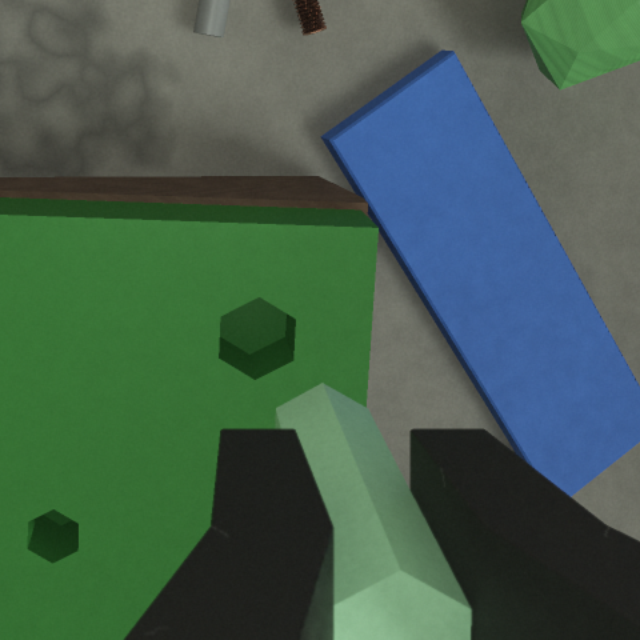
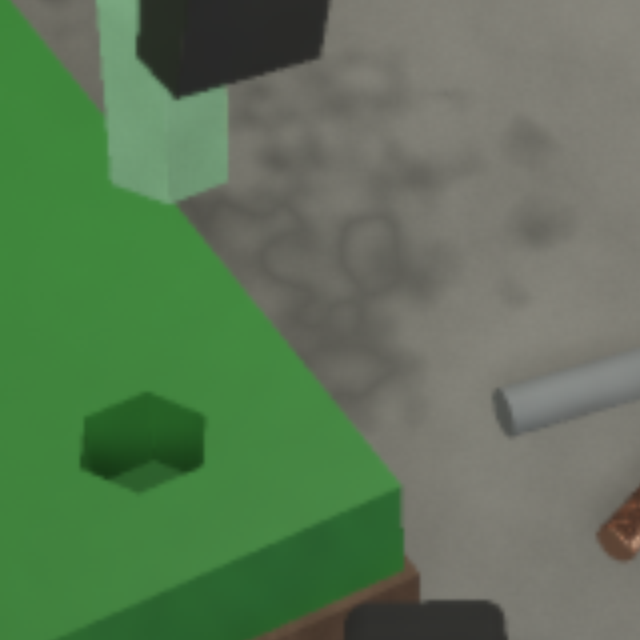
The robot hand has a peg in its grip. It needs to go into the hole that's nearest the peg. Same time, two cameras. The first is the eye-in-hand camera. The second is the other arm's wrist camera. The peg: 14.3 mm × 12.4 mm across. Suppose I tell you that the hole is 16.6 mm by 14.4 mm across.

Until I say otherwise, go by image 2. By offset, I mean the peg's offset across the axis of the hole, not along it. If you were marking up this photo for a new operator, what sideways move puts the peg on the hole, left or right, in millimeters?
Left, 6.0 mm

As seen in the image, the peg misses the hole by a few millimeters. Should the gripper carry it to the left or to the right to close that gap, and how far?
To the left, 6.0 mm

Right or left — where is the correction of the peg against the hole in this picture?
Left

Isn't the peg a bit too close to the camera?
Yes

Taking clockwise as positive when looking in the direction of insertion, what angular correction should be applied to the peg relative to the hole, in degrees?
2°
